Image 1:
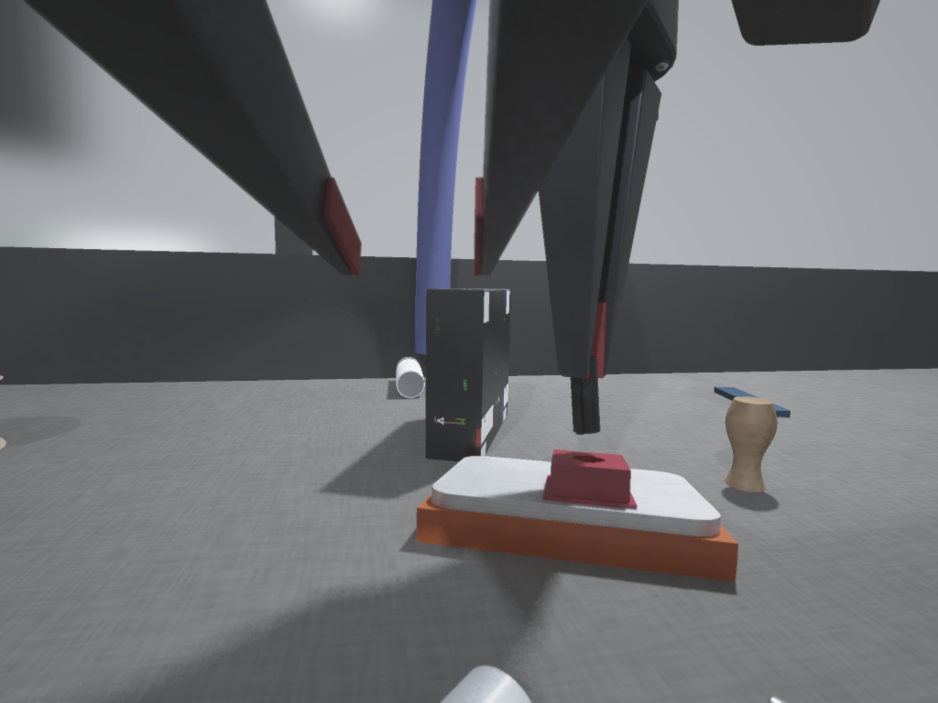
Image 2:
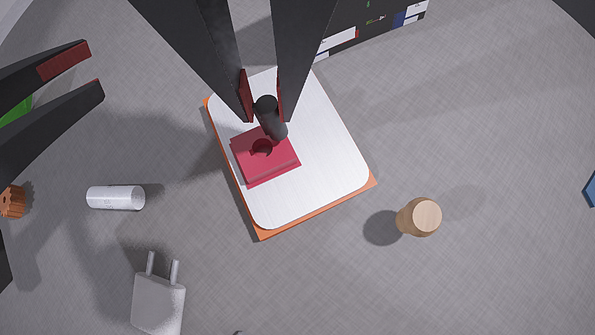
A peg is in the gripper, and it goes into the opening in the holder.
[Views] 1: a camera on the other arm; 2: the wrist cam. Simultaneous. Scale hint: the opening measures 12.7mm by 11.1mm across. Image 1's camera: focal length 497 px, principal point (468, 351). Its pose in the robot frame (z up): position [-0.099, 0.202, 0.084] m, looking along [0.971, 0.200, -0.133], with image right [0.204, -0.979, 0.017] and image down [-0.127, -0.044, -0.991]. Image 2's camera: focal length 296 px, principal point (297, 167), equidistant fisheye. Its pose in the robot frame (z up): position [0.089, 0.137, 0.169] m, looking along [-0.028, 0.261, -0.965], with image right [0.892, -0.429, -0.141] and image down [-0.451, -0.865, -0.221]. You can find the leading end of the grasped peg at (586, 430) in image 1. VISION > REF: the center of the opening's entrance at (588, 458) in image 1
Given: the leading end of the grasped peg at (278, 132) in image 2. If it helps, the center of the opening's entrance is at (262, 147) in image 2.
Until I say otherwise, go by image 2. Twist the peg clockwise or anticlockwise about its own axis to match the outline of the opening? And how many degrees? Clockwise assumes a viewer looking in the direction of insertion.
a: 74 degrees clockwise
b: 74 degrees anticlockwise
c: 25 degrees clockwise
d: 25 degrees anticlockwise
d
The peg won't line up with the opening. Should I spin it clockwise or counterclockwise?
Spin it 25° counterclockwise.
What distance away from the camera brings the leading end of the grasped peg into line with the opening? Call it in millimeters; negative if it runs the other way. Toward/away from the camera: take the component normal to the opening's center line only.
-2.8
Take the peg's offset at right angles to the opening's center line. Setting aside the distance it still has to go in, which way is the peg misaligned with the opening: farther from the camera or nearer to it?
Farther
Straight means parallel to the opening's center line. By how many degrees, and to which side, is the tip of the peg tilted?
7° to the right
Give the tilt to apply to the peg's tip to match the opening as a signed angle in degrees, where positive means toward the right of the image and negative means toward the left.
-7°
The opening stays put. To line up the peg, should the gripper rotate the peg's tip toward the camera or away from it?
Rotate the tip 4° away from the camera.
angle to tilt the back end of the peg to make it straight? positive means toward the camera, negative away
+4°
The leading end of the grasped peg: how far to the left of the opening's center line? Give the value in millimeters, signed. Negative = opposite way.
-10.0
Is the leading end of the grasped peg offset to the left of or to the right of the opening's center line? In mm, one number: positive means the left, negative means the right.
-10.0
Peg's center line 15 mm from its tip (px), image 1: (584, 390)
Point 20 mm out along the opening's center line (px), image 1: (591, 401)
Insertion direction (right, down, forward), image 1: [-0.05, 1.00, -0.02]
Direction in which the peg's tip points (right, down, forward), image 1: [0.06, 1.00, 0.06]
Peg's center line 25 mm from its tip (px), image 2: (267, 107)
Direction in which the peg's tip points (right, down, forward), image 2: [0.13, 0.32, 0.94]
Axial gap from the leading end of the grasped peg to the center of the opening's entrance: 8.5 mm
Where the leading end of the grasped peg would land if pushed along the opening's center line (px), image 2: (279, 138)
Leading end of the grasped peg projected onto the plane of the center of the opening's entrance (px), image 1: (585, 453)
